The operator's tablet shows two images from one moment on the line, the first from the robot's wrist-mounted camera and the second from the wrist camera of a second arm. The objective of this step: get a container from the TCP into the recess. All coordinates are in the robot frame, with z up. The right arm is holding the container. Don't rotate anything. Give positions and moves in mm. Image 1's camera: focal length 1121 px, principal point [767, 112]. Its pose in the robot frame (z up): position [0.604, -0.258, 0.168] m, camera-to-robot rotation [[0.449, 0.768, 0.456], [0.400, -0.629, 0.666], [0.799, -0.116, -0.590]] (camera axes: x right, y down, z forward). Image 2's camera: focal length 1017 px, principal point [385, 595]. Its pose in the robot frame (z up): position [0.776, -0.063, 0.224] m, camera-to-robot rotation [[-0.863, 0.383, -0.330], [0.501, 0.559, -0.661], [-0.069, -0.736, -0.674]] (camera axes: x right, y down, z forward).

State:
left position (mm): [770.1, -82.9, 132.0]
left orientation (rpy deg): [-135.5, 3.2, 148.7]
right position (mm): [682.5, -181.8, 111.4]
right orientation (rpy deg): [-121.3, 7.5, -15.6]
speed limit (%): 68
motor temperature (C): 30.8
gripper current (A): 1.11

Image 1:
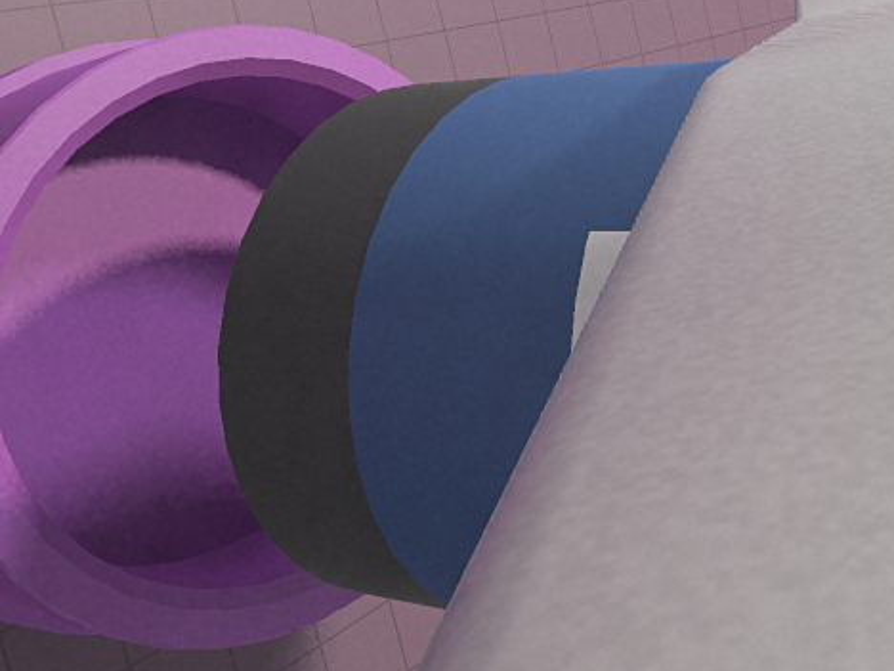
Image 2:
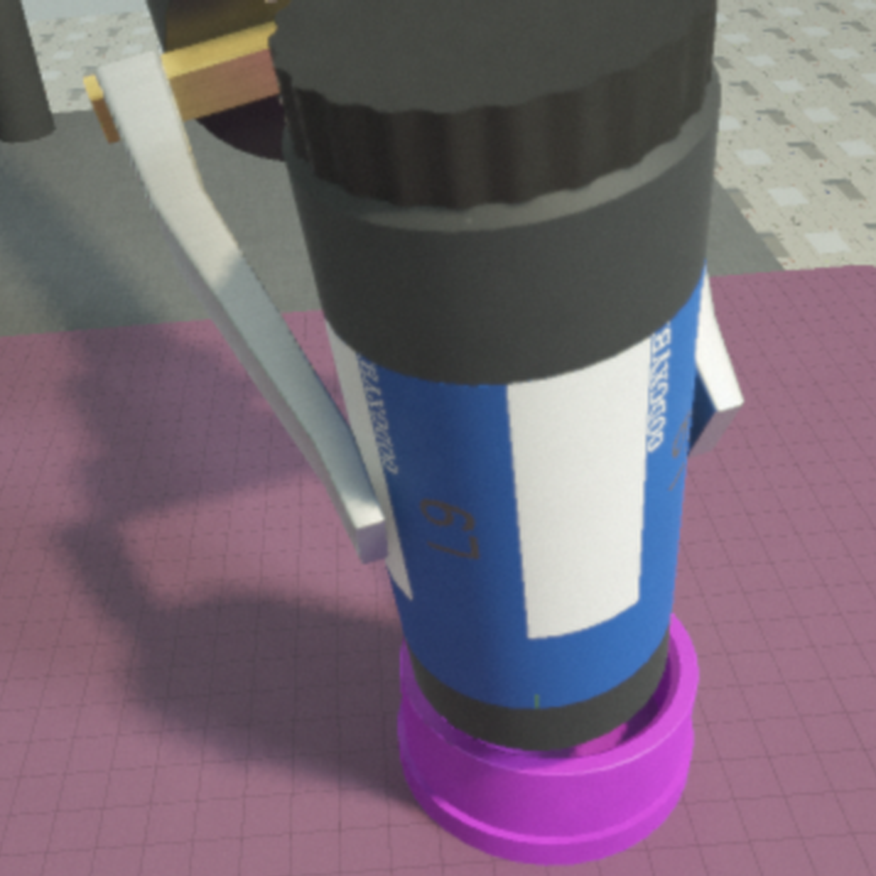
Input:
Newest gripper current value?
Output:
1.11 A
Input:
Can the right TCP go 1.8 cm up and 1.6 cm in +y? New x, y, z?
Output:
[682.5, -165.8, 129.4]
